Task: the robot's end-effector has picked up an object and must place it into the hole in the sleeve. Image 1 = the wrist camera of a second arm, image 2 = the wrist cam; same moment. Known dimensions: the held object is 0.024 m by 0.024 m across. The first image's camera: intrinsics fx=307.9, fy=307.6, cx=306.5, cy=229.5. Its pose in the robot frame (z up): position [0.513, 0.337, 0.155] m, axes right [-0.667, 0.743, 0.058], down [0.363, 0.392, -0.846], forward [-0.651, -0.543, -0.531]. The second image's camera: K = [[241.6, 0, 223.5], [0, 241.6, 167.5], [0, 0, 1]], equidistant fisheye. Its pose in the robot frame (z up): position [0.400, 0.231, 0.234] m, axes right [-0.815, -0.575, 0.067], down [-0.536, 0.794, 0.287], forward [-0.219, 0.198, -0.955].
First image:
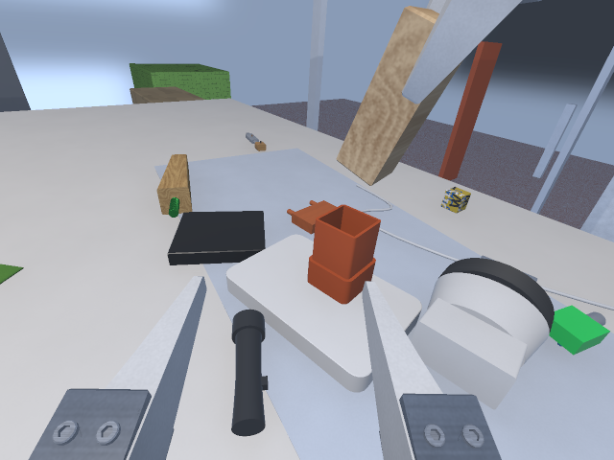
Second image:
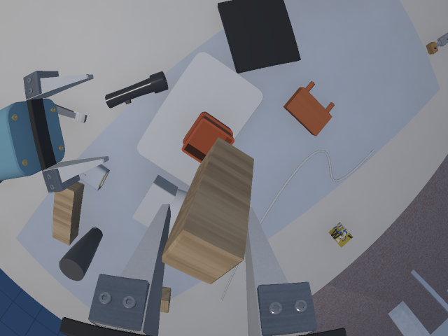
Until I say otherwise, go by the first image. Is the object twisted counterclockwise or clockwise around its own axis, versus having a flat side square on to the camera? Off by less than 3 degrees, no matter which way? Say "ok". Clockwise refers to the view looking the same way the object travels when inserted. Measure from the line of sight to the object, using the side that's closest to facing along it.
Clockwise
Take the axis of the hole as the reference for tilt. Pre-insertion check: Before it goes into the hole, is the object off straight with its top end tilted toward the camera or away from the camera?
Its top end is tilted 11.3° toward the camera.
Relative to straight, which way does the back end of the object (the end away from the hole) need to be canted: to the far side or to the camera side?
Far side
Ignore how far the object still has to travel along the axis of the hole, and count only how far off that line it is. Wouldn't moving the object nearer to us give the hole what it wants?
Yes
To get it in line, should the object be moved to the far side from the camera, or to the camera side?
To the camera side, 10.8 mm.
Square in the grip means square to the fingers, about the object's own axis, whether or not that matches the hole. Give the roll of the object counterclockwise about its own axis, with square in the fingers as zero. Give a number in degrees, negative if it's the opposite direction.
-28.1
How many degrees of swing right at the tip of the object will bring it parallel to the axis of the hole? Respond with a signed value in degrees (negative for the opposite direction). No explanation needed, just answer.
16.9
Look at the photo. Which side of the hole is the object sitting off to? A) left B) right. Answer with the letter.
B
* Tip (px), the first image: (364, 167)
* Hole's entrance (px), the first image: (348, 219)
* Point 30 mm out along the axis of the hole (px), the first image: (356, 169)
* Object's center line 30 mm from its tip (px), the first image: (391, 117)
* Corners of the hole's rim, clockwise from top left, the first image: (318, 219), (343, 205), (378, 220), (354, 236)
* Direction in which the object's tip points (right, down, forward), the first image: [-0.30, 0.65, 0.70]
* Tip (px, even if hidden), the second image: (225, 161)
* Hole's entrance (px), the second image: (208, 144)
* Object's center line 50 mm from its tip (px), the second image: (209, 222)
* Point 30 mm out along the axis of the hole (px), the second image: (208, 155)
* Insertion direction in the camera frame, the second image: [-0.07, -0.29, 0.96]
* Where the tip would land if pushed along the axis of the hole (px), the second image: (222, 151)
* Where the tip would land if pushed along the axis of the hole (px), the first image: (356, 212)
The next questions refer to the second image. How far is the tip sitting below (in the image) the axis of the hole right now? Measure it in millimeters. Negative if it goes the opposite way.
4.8
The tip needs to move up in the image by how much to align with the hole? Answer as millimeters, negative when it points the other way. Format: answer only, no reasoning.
4.8
